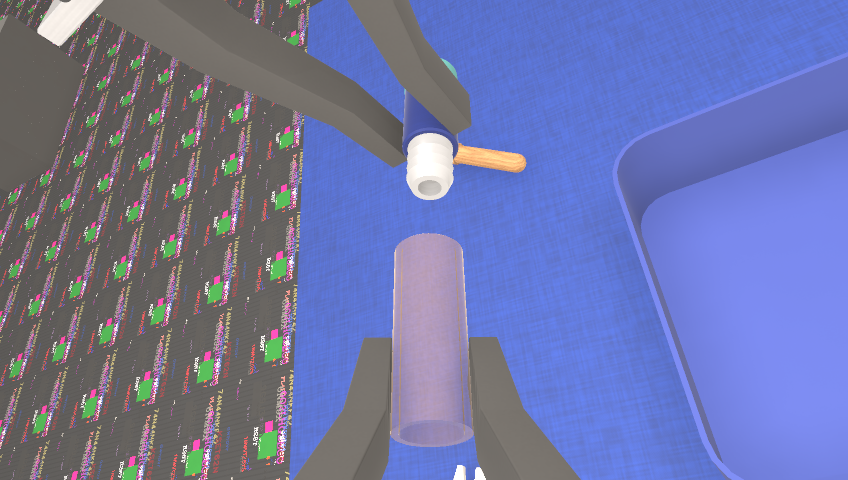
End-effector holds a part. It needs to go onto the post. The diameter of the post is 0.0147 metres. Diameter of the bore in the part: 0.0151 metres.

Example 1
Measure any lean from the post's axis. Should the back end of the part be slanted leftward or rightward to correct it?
It should be slanted leftward.

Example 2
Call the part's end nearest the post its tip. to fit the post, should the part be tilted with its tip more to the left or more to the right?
right

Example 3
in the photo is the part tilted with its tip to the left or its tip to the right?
left

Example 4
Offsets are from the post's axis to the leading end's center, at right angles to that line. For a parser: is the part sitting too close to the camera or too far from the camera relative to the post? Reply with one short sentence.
It is too close to the camera.

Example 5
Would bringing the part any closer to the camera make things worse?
Yes
